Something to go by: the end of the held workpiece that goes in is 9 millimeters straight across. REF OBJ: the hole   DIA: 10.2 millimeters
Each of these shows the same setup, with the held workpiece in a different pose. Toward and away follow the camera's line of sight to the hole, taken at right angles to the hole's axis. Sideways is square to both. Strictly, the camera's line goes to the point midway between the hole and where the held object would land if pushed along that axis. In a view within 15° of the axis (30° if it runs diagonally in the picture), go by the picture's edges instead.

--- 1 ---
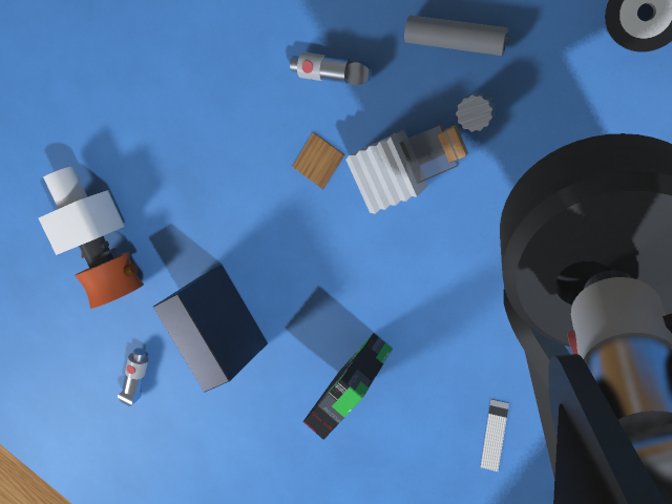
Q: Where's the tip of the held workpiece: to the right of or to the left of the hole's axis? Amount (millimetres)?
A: 3.8 mm right
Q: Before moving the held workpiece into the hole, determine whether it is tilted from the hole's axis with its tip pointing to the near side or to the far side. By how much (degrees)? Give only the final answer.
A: 0°
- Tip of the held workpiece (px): [609, 289]
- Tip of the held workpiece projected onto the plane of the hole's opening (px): [608, 282]
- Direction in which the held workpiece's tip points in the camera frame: [0.15, -0.58, 0.80]

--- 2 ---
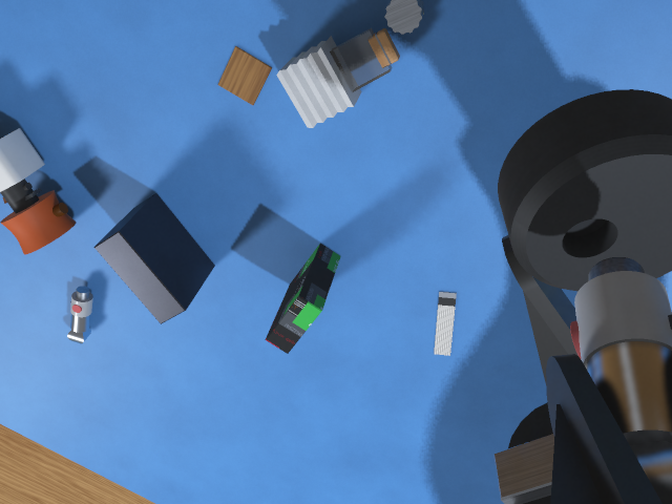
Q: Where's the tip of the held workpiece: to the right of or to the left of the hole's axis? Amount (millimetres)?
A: 1.8 mm right
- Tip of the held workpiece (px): [615, 274]
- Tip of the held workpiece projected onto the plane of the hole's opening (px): [594, 223]
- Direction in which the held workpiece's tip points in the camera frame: [0.14, -0.72, 0.68]

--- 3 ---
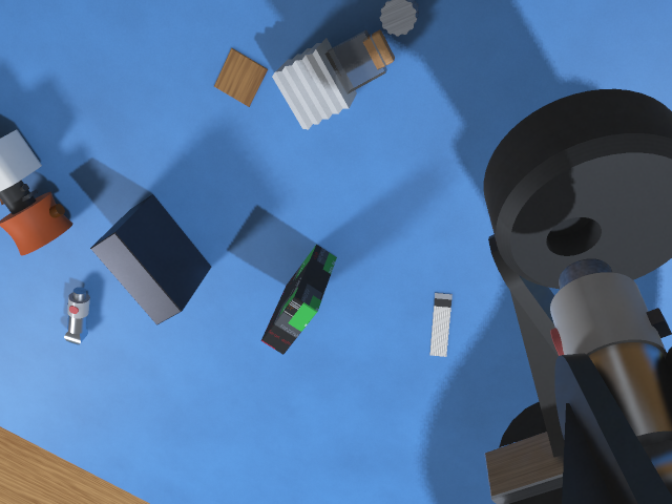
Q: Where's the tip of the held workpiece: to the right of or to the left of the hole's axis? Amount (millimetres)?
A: 0.6 mm left
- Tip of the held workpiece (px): [584, 276]
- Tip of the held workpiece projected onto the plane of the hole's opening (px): [564, 222]
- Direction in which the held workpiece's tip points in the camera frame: [-0.03, -0.71, 0.70]

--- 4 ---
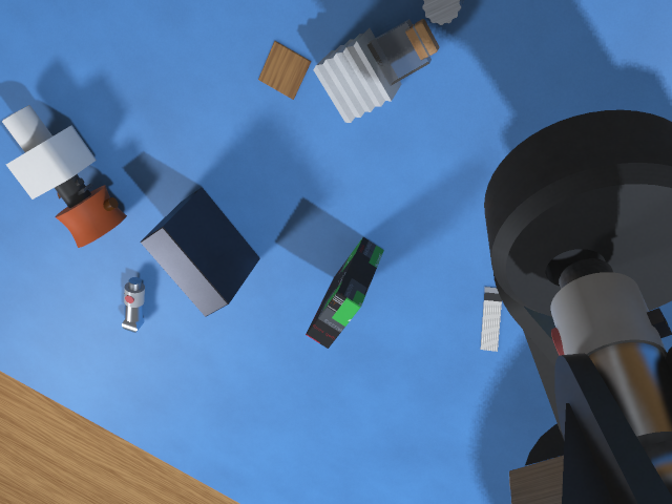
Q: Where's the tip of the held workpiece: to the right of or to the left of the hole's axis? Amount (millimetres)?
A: 1.3 mm right
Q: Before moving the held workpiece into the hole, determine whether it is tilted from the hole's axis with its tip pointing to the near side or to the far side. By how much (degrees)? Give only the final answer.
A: 0°
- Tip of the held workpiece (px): [585, 275]
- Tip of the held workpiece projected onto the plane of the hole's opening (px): [581, 262]
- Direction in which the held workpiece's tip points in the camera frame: [-0.02, -0.71, 0.70]
